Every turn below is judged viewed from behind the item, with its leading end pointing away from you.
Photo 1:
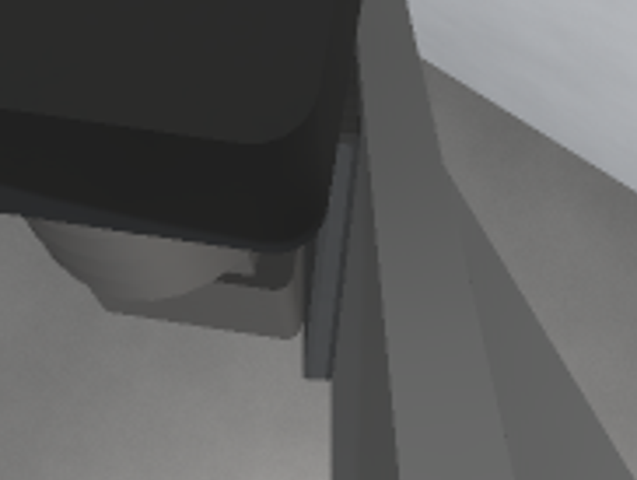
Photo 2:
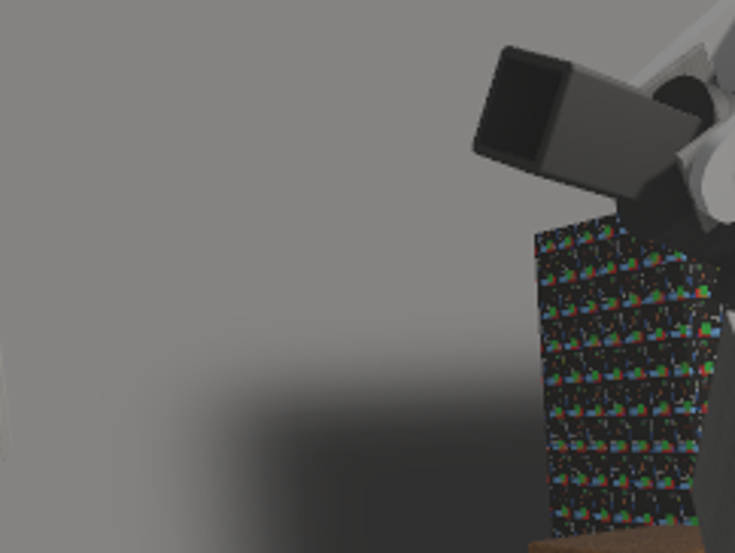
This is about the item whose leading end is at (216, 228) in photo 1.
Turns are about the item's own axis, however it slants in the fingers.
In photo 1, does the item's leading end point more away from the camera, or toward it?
away

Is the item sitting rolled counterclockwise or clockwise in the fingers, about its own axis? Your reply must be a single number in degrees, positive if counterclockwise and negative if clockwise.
-6.5
